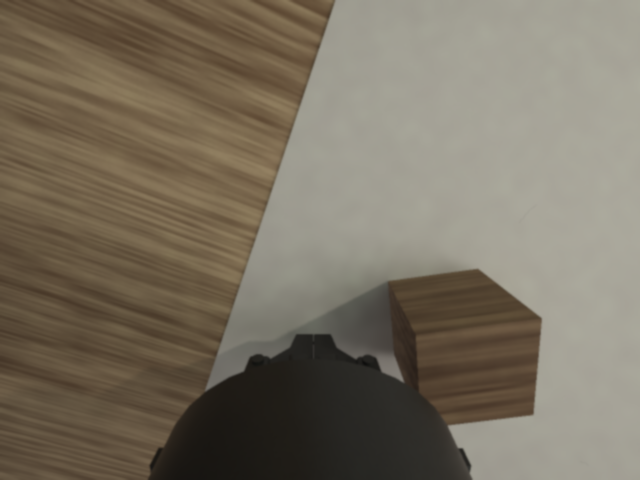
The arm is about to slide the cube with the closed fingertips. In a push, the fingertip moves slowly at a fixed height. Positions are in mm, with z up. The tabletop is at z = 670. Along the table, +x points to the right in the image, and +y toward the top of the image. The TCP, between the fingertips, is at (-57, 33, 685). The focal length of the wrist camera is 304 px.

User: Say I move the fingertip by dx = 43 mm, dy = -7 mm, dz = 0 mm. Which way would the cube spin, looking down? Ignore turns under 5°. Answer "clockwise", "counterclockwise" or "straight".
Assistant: counterclockwise

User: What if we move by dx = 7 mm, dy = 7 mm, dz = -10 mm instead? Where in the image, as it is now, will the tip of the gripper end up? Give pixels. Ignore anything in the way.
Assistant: (327, 323)

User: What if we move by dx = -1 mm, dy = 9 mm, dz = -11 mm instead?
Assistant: (311, 317)

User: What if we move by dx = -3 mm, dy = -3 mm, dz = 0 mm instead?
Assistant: (305, 354)
